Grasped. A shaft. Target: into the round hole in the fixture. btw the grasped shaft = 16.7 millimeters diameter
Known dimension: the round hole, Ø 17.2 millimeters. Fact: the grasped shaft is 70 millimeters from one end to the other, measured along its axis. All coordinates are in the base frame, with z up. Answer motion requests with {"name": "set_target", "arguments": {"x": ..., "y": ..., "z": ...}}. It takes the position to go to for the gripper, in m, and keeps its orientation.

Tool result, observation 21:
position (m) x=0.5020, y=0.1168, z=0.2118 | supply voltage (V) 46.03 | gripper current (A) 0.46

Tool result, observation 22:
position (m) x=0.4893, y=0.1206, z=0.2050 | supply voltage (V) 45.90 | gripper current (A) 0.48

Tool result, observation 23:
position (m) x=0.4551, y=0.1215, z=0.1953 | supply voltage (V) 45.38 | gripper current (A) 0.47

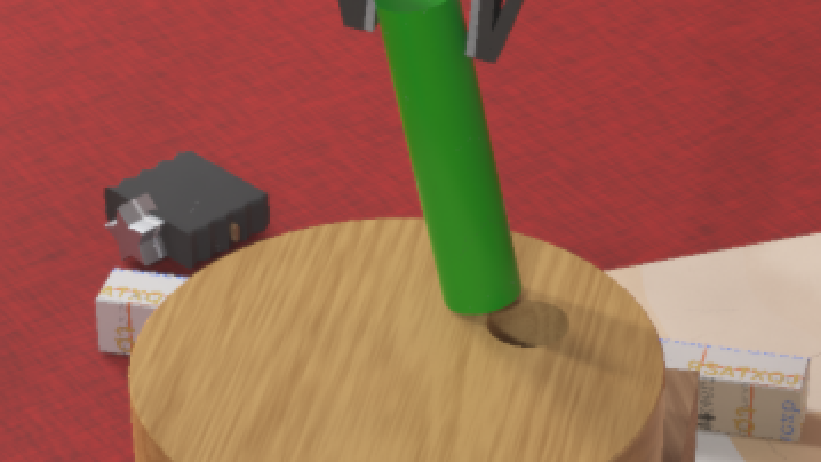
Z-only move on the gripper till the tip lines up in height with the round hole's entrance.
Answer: {"name": "set_target", "arguments": {"x": 0.4551, "y": 0.1215, "z": 0.1935}}
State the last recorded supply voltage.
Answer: 45.38 V
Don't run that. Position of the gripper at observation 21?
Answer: x=0.5020, y=0.1168, z=0.2118
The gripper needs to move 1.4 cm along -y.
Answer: {"name": "set_target", "arguments": {"x": 0.4551, "y": 0.1075, "z": 0.1953}}
